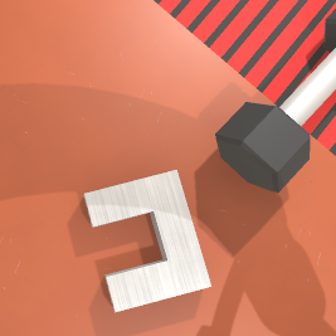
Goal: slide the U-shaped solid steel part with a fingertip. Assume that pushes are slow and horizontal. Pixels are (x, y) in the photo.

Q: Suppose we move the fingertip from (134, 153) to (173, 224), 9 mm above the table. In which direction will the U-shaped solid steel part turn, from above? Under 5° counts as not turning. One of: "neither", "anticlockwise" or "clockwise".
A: clockwise
